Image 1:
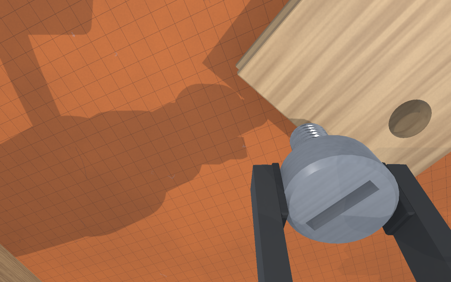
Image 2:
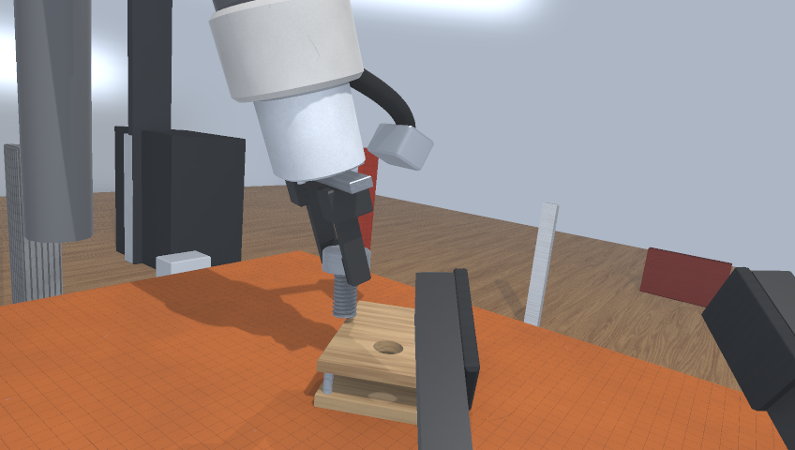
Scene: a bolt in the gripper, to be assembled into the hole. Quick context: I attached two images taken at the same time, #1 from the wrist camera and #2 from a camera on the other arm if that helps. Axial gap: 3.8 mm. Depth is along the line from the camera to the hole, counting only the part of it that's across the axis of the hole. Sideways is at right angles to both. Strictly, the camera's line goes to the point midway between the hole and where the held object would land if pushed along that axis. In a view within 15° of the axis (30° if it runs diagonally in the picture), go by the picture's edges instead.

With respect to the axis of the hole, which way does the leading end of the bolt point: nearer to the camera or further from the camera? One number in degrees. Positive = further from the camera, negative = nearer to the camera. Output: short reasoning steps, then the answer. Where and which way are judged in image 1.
Leading end at [308, 139]
30 mm back along its center line: [326, 178]
If it were straight, that would be at [336, 179]
The difference has a component of 6.2 px nearer to the camera
At about 2.69 px/mm, that's 6.2 / 2.69 = 2.3 mm
Its tail end leans asin(2.3 / 30) = 4° that way, so its leading end points further from the camera
Final answer: 4
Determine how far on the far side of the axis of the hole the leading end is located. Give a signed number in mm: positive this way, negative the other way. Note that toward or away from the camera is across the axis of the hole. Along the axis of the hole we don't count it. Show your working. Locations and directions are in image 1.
Image 1: leading end at [308, 139], hole at [409, 119]
Image 2: leading end at [344, 315], hole at [388, 347]
Let g be the gap along the axis, d the offset away from image 1's camera, and s the offset downward in image 1
s ≈ 31.7 mm
In image 1 it looks -24.9 mm out along the axis: 0.66 g + 0.74 d - 0.14 s = -24.9
In image 2 it looks 17.2 mm out along the axis: 0.9 g - 0.43 d + 0.02 s = 17.2
Solving: g = 3.6 mm, d = -30.9 mm
Final answer: -30.9
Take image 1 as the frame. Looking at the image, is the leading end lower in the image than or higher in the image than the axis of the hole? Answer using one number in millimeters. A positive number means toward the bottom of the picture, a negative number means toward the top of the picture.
31.7
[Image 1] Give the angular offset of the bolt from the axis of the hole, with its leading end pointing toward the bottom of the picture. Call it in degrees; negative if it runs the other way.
-3
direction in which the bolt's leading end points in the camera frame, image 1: [0.10, -0.43, 0.90]
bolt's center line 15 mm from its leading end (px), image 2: [345, 292]
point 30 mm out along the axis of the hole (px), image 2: [393, 298]
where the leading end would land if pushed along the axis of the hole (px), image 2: [344, 320]
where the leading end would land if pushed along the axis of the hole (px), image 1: [305, 135]
